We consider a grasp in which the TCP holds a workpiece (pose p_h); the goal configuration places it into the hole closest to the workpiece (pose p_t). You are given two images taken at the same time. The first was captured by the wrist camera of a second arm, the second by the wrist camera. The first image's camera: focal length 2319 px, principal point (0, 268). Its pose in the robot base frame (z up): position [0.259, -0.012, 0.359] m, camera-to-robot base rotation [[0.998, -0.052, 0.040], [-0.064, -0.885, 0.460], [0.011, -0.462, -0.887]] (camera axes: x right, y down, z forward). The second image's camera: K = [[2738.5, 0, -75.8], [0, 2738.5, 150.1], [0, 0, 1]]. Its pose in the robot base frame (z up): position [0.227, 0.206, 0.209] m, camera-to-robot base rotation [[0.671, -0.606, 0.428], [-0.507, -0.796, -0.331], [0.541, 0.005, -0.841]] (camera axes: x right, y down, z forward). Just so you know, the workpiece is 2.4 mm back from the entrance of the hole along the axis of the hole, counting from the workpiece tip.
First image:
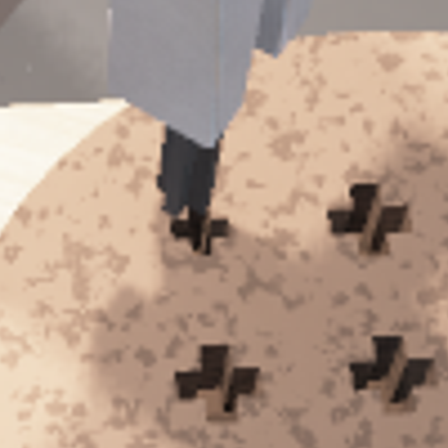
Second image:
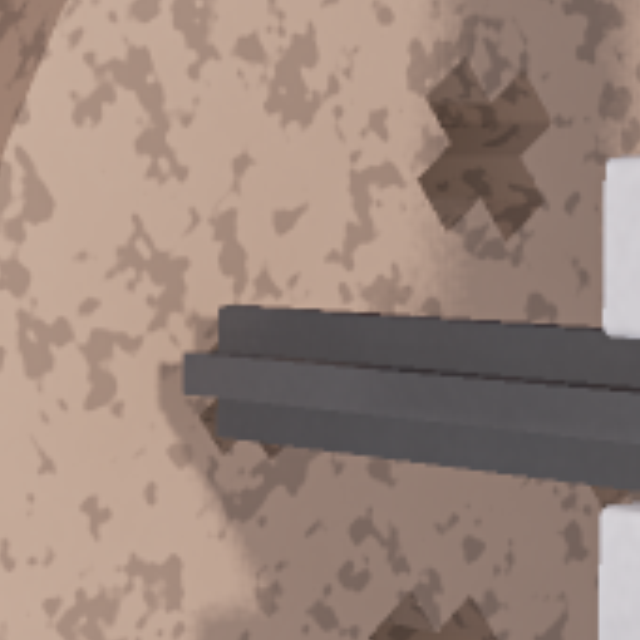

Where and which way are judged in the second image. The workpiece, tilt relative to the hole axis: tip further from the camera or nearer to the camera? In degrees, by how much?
1 degree further
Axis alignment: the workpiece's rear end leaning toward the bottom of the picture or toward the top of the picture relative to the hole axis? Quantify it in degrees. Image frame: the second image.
1 degree up
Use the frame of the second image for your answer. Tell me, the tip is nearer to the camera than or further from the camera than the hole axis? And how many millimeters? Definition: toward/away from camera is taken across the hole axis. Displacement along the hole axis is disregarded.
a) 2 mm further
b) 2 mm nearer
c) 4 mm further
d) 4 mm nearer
d
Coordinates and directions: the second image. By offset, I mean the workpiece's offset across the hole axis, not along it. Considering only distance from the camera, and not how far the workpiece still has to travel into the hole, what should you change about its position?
Move it farther from the camera
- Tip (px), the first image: (183, 197)
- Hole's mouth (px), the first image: (200, 229)
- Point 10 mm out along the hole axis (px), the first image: (207, 192)
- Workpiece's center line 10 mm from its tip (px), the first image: (189, 158)
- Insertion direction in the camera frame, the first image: [-0.01, 0.46, 0.89]
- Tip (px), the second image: (227, 370)
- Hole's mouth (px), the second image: (254, 391)
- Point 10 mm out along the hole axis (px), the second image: (372, 405)
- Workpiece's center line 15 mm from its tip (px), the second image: (412, 388)
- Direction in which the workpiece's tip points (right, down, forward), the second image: [-0.53, 0.01, 0.85]
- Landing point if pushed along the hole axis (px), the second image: (200, 367)
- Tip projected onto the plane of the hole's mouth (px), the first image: (181, 206)
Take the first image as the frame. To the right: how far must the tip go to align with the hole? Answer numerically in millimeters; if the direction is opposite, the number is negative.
+3
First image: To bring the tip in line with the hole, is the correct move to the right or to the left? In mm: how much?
3 mm right
